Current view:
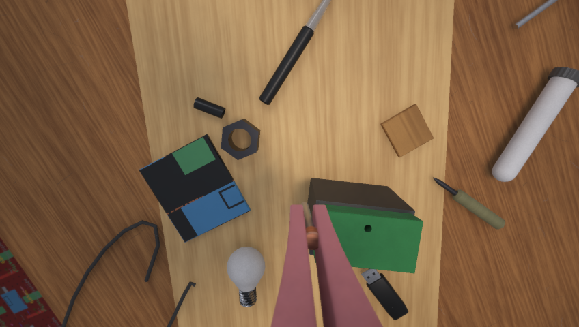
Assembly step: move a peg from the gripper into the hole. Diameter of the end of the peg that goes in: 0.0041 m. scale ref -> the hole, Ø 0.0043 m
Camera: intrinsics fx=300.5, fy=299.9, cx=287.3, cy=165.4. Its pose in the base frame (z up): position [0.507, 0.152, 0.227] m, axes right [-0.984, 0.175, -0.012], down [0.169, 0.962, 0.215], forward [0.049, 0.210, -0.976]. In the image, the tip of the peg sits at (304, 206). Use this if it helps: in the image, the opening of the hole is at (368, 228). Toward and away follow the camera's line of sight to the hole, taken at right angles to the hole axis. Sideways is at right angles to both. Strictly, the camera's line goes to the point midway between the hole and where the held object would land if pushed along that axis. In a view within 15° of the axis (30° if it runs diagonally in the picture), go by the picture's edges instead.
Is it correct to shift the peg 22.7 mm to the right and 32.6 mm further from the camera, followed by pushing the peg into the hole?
Yes. It's already straight, so go ahead.
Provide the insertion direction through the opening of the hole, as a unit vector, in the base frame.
[0.03, 0.11, -0.99]
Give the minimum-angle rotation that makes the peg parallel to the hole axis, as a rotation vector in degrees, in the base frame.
[0, 0, 0]
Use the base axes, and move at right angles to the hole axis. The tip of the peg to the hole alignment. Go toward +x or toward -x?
-x
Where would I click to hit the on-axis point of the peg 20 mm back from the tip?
(306, 217)
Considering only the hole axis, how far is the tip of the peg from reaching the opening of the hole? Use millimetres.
14.3 mm
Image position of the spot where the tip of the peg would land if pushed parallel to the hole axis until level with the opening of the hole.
(302, 199)
